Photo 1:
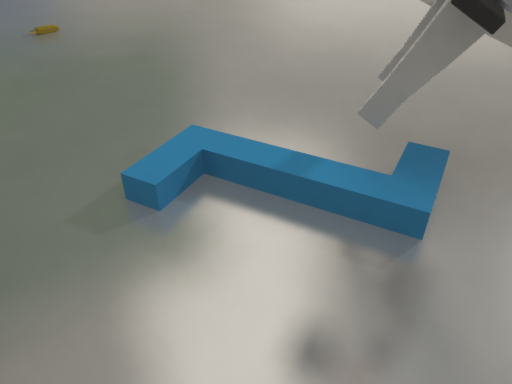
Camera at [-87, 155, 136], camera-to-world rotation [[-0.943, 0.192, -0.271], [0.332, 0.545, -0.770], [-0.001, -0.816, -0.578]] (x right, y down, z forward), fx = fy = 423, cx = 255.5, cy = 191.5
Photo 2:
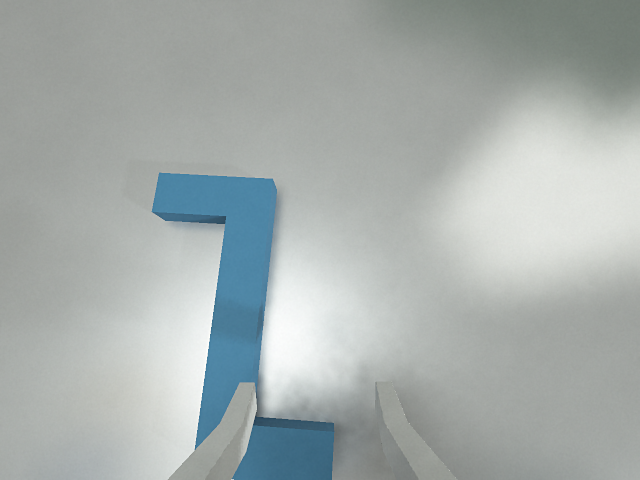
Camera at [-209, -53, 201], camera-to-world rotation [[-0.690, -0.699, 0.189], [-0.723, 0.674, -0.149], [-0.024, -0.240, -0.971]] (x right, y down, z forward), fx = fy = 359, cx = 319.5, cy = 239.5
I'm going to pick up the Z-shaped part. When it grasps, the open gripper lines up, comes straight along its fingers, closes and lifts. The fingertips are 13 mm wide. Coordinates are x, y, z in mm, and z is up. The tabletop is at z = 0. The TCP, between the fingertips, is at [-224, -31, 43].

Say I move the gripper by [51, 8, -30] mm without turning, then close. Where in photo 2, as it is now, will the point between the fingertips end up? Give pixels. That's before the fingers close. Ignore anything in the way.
[237, 318]

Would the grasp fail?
No

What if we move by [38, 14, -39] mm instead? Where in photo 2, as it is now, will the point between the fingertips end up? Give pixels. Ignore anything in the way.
[249, 345]
